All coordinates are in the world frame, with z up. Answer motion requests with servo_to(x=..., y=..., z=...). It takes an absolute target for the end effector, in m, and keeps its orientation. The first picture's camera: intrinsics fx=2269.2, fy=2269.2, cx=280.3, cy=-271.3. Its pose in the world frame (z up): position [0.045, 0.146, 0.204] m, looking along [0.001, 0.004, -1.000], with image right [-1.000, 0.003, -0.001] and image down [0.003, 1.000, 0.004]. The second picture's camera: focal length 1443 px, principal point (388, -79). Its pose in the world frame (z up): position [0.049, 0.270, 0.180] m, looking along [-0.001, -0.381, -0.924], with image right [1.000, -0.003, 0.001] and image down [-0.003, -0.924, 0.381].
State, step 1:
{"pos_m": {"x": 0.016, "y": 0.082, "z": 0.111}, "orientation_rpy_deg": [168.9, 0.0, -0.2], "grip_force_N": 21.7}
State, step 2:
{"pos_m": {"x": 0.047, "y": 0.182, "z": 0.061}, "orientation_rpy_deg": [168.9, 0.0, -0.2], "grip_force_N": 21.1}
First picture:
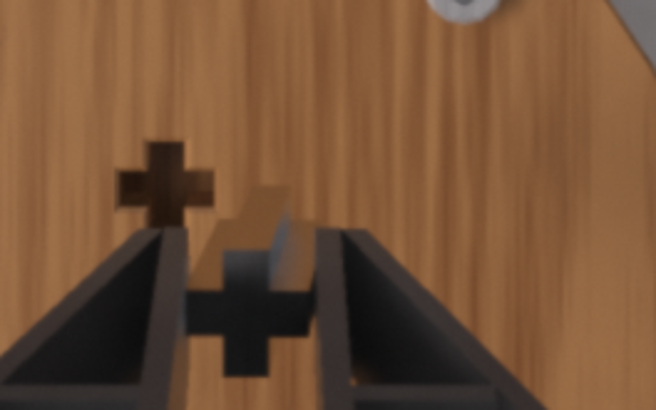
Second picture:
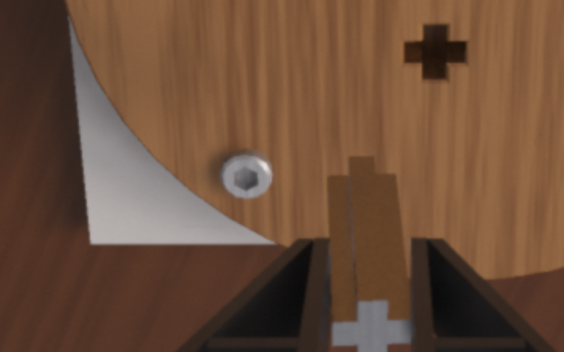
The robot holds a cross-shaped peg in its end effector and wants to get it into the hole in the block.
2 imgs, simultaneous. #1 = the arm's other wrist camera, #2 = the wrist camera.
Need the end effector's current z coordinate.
0.061 m
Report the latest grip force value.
21.1 N
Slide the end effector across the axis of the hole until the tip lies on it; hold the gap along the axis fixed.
servo_to(x=0.056, y=0.184, z=0.061)
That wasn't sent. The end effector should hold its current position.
servo_to(x=0.047, y=0.182, z=0.061)
